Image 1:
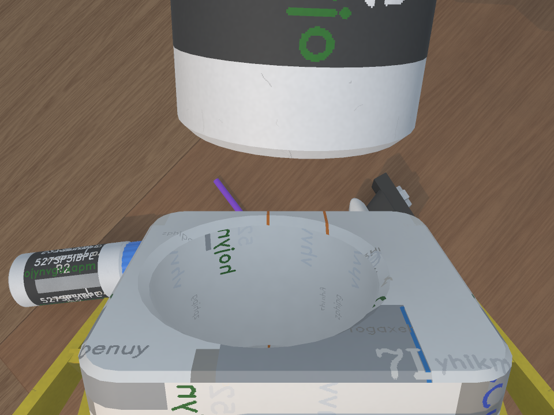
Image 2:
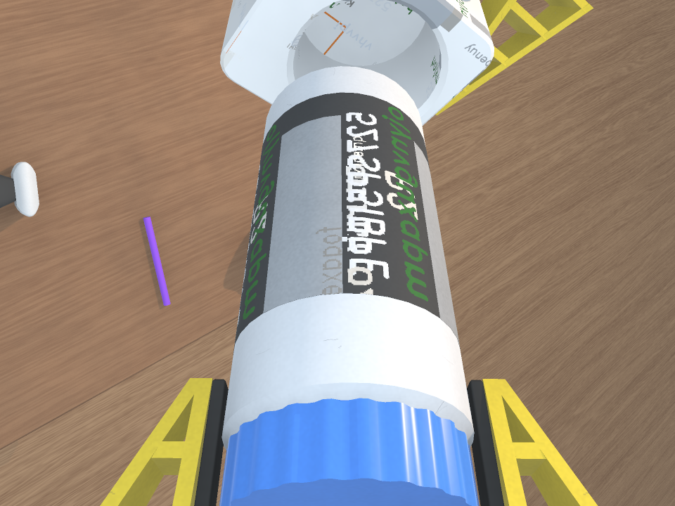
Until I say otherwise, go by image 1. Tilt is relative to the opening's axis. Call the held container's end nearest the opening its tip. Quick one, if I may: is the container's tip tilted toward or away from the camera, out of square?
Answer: Away
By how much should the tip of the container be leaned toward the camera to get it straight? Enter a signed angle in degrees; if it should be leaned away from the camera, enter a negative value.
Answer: 3°
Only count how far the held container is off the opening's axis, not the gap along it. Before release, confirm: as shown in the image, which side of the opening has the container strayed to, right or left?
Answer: Right
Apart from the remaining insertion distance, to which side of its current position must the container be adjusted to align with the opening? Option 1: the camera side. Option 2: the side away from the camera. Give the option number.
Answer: 1
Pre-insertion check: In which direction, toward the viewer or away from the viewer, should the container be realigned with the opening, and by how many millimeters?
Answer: Toward the viewer, 5.0 mm
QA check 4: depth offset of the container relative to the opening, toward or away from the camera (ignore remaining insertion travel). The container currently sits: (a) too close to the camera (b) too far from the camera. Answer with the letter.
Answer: b
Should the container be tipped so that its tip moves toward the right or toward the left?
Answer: Its tip should move toward the right.
